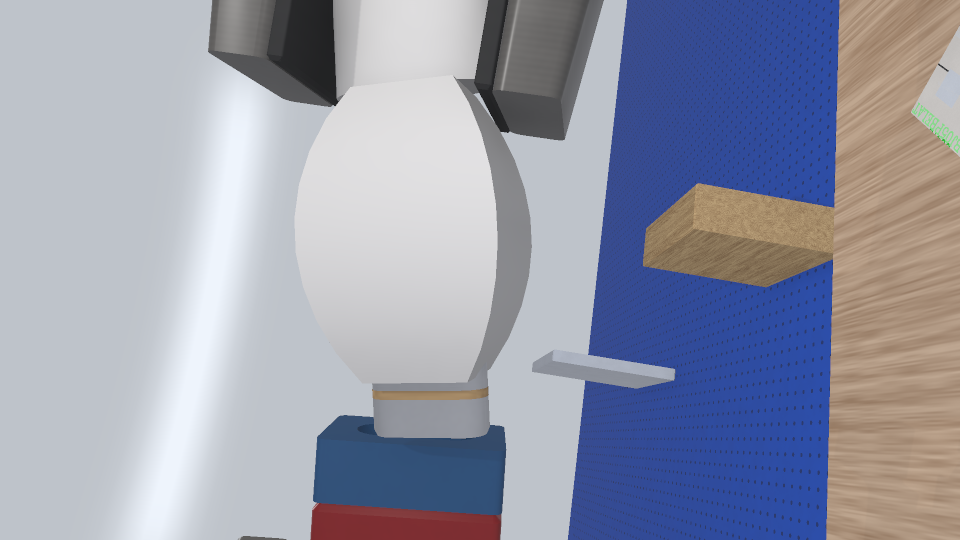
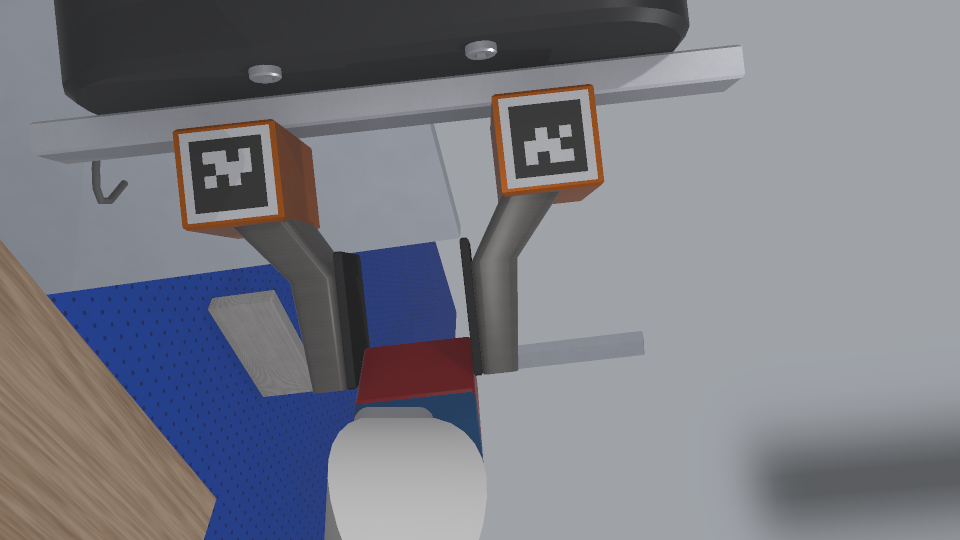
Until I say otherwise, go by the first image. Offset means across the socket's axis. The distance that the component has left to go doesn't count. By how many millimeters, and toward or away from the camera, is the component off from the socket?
10.1 mm toward the camera.
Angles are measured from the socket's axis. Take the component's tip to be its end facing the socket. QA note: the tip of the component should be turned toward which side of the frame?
Left
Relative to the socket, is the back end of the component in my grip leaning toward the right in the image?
No
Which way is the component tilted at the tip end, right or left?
Right
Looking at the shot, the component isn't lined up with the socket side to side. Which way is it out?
Right
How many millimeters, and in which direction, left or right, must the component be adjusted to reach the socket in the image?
1.6 mm, left
